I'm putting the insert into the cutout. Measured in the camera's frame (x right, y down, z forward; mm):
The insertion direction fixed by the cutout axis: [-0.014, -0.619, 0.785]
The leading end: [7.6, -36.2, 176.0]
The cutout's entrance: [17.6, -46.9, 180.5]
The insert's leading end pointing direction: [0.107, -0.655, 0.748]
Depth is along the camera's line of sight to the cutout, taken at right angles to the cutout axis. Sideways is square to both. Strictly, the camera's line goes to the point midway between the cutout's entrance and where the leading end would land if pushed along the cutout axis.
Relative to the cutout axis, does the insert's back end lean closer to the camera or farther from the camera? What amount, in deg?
2 deg farther
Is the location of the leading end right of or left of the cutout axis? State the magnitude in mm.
11 mm left
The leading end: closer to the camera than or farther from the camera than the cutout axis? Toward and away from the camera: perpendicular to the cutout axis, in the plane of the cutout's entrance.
Farther
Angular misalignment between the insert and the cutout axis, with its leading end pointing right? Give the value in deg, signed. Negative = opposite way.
+7
